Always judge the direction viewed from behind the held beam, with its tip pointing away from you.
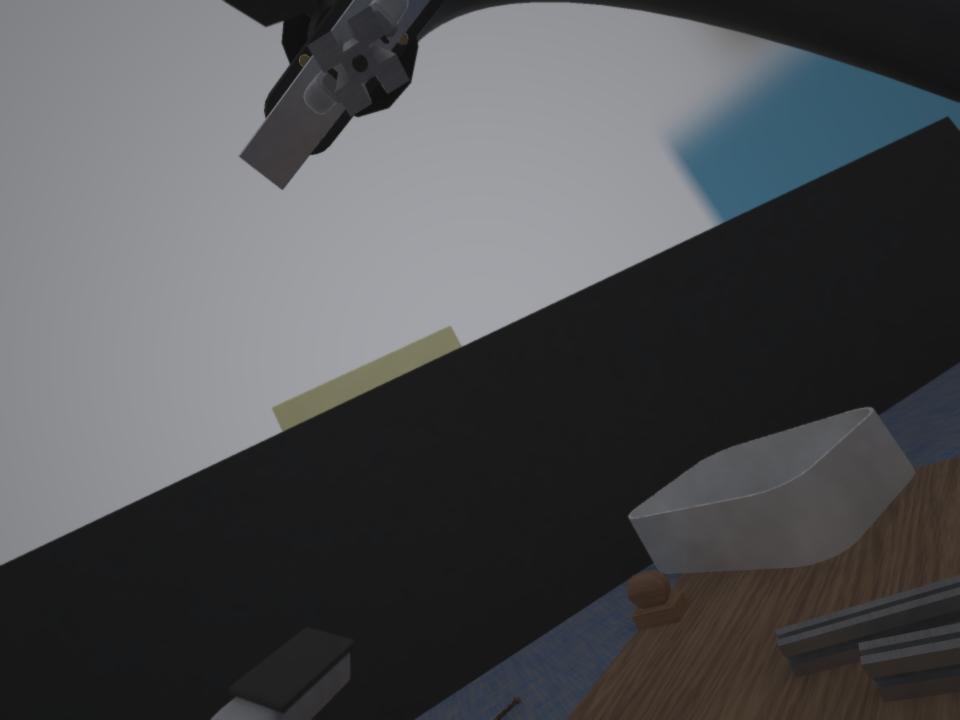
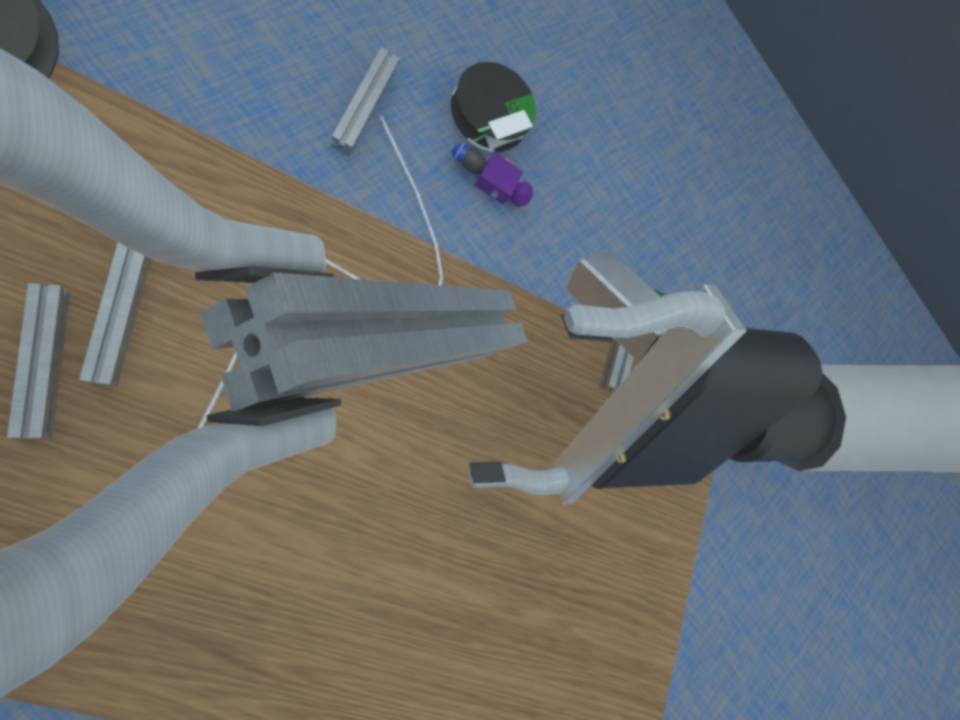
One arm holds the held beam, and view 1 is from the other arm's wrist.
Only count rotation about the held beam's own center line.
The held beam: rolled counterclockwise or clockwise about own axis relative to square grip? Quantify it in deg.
Counterclockwise, 18°
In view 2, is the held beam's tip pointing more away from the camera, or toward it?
Away
